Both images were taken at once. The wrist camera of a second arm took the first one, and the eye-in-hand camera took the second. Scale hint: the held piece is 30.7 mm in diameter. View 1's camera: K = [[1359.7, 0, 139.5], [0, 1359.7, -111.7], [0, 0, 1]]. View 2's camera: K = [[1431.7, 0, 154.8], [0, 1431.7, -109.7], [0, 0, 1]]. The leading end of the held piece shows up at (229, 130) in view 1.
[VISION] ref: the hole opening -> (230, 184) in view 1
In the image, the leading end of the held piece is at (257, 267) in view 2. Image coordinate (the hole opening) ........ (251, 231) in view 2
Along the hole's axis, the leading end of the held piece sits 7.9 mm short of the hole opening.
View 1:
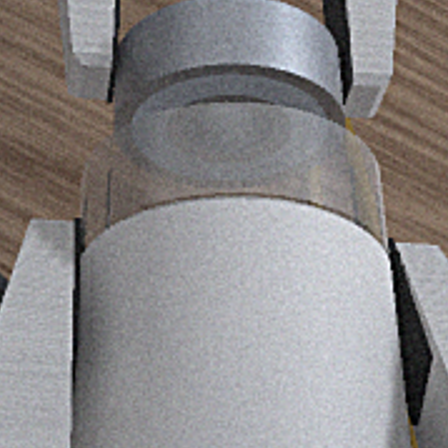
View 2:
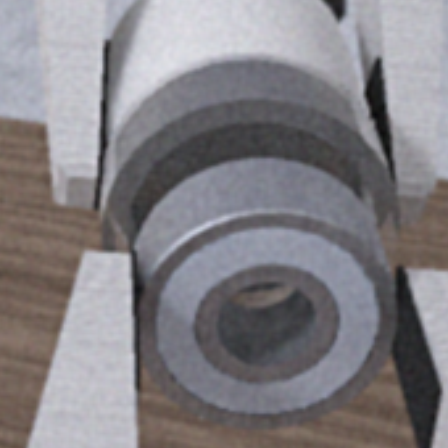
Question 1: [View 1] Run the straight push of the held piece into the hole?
Yes. It's lined up and straight, so push it straight in.
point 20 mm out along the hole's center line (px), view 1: (226, 55)
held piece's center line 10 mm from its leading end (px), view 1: (226, 67)
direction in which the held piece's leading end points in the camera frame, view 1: [-0.01, 0.74, -0.67]
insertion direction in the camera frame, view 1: [-0.02, 0.74, -0.67]
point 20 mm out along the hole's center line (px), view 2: (267, 331)
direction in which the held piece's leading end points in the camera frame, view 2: [-0.04, -0.35, 0.94]
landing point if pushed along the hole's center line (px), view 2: (251, 230)
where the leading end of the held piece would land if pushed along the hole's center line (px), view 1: (230, 183)
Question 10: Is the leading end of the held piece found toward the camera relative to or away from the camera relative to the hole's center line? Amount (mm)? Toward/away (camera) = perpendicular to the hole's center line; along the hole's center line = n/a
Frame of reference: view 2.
0 mm
